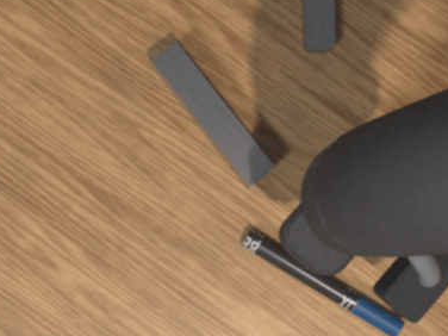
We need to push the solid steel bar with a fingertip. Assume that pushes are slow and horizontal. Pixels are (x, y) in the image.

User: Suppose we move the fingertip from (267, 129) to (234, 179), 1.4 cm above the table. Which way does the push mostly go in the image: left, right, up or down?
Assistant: down

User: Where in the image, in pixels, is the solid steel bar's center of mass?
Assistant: (211, 116)

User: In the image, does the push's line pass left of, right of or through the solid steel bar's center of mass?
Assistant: Right of it

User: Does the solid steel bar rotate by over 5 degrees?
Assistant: Yes.
